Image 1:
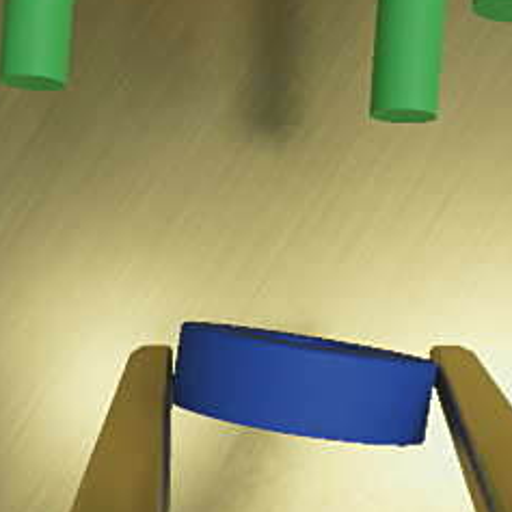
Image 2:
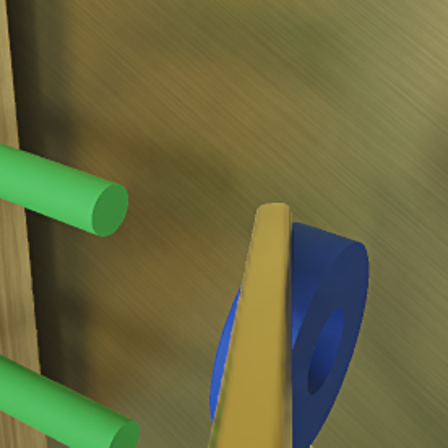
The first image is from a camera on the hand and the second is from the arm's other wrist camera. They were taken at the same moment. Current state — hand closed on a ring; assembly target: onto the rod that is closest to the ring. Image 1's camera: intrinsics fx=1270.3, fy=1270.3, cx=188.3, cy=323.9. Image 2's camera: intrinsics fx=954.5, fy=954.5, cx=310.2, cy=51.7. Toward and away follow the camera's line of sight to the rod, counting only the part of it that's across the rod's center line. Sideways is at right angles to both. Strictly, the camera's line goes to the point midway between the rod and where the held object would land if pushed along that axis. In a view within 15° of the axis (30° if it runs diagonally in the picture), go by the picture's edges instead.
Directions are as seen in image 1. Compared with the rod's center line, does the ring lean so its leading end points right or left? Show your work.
Leading end at x=308, y=341
10 mm back along its center line: x=294, y=432
If it were straight, that would be at x=301, y=434
The difference has a component of 8.1 px left
At about 9.33 px/mm, that's 8.1 / 9.33 = 0.9 mm
Its rear end leans asin(0.9 / 10) = 5° that way, so its leading end points right
Answer: Right
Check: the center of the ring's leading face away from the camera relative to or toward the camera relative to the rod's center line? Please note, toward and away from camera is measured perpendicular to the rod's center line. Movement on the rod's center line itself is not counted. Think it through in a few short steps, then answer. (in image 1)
Image 1: leading end at x=308, y=341, rod at x=402, y=116
Image 2: leading end at x=264, y=327, rod at x=110, y=210
Let g be the gap along the axis, d the offset away from image 1's camera, and s the offset to the right in image 1
s ≈ -8.4 mm
In image 1 it looks 24.3 mm out along the axis: 0.98 g + 0.22 d + 0.01 s = 24.3
In image 2 it looks 7.1 mm across the axis (down is positive): -0.75 d - 0.66 s = 7.1
Solving: g = 25.3 mm, d = -2.1 mm
Answer: Toward
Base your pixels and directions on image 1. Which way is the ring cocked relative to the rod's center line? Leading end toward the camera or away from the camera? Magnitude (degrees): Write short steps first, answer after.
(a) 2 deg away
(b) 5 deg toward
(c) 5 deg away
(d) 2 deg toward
If it were straight, the ring would be seen about 88° from end-on
It's seen about 93° from end-on
Its rear end leans 93 - 88 = 5° away from the camera, so its leading end points toward the camera
Answer: b
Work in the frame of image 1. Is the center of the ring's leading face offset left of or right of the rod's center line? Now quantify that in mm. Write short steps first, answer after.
Leading end at x=308, y=341, rod at x=402, y=116
Gap along the axis ≈ 25.4 mm
Pushed straight on, it lands at x=325, y=108
Its miss has a component of 77.6 px left
Scale that way ≈ 9.26 px/mm
Offset = 77.6 / 9.26 = 8.4 mm
Answer: Left, 8.4 mm
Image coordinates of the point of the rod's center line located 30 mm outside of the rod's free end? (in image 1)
x=383, y=390
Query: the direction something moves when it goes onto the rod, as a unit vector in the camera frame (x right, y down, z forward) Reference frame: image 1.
[0.08, -1.00, 0.05]
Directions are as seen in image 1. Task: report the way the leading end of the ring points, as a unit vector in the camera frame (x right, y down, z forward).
[0.15, -0.99, -0.05]
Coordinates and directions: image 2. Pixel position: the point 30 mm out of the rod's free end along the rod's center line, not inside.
x=299, y=279
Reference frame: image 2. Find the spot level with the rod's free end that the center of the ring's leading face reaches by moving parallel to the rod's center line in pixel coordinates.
x=110, y=266
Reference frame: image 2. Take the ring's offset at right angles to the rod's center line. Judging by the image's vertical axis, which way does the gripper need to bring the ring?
Up
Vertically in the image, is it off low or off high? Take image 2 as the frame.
Low
